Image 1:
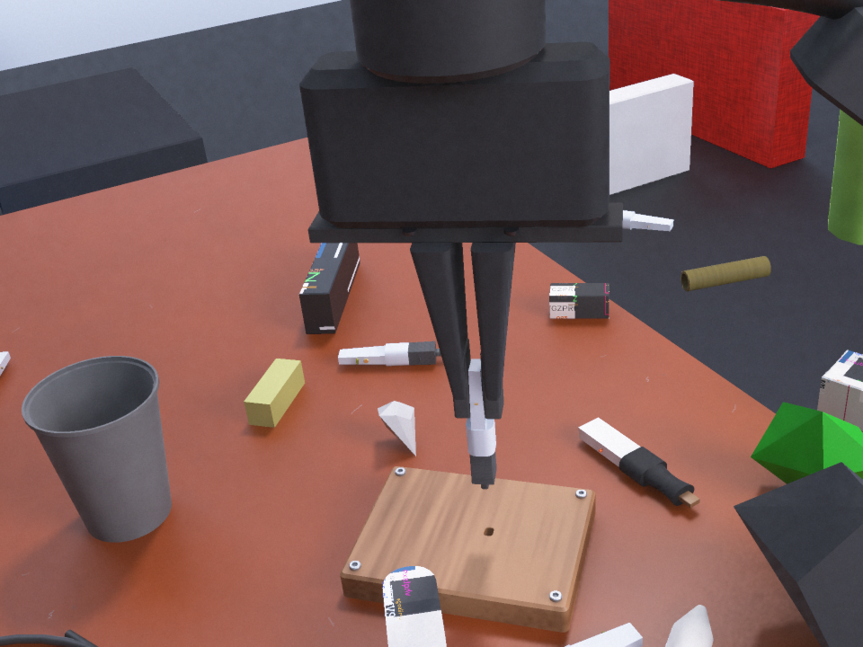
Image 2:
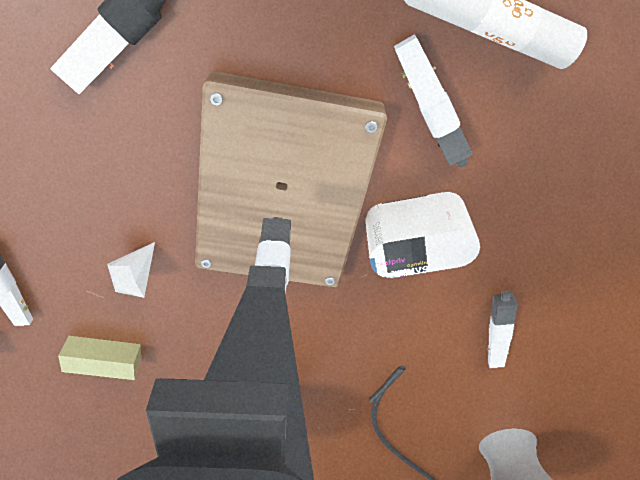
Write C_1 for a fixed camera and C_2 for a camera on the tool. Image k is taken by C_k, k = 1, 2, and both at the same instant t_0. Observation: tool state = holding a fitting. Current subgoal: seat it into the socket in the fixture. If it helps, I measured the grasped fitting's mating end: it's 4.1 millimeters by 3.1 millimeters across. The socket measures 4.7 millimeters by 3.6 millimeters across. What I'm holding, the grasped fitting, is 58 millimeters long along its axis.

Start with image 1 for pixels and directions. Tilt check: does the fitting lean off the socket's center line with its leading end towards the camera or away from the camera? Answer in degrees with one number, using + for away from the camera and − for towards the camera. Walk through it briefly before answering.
If it were straight, the fitting would be seen about 50° from end-on
It's seen about 50° from end-on
Its back end leans 50 - 50 = 0°
Answer: 0
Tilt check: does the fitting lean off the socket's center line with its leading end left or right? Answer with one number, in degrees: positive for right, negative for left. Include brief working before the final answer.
Leading end at (485, 485)
50 mm back along its center line: (477, 382)
If it were straight, that would be at (477, 382)
The difference has a component of 0.0 px right
At about 2.69 px/mm, that's 0.0 / 2.69 = 0.0 mm
Its back end leans asin(0.0 / 50) = 0° that way
Answer: 0
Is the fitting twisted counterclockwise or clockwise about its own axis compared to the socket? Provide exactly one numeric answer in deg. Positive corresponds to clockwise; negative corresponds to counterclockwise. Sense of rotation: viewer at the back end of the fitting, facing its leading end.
-7
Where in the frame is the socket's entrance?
(488, 531)
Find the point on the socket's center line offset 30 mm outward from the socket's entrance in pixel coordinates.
(484, 474)
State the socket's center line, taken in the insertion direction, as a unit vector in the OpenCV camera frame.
[0.09, 0.85, 0.51]
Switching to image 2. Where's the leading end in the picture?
(277, 220)
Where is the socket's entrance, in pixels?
(281, 186)
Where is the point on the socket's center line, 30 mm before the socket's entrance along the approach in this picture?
(276, 229)
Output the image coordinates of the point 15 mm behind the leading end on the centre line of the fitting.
(275, 244)
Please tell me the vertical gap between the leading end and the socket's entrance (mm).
24.2
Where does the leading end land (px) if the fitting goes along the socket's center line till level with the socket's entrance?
(281, 186)
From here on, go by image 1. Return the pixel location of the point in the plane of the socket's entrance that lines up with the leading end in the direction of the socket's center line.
(488, 531)
